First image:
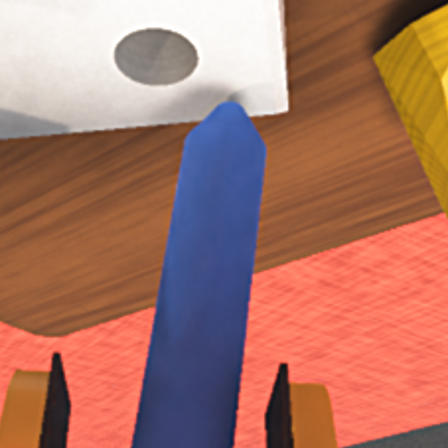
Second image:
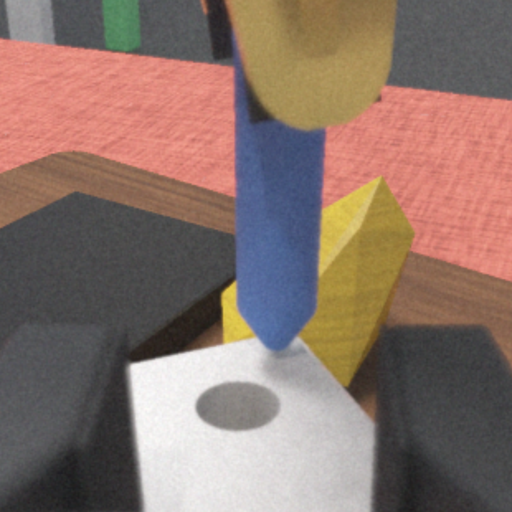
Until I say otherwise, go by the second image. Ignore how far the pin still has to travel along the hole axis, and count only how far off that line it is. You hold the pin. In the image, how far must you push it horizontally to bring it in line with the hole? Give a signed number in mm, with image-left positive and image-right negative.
+5.4 mm

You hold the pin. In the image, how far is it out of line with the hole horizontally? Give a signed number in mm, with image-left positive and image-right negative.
-5.4 mm

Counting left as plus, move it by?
5.4 mm

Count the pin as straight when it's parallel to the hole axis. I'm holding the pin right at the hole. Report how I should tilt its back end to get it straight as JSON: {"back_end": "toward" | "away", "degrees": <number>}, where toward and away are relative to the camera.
{"back_end": "away", "degrees": 7}

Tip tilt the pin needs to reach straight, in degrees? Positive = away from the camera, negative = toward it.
-7°

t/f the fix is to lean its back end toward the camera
false

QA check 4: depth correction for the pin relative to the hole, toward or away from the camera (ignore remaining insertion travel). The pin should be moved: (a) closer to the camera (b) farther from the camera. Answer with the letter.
a

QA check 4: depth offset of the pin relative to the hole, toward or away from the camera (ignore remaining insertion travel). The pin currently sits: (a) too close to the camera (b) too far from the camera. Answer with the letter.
b
